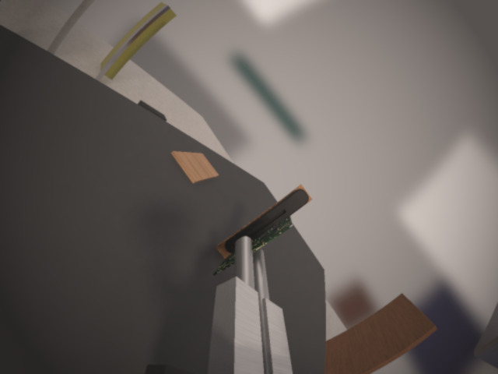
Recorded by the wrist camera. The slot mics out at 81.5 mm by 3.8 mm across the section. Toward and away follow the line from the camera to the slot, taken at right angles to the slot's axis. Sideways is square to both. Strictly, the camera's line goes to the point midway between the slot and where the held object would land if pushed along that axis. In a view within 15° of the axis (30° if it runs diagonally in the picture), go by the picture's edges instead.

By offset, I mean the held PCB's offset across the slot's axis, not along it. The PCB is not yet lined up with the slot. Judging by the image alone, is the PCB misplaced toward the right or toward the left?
Toward the right
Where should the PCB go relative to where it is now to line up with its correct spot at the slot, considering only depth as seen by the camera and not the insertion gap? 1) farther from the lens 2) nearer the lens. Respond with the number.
1
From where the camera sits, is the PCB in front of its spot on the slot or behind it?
in front
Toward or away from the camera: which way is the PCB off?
Toward the camera
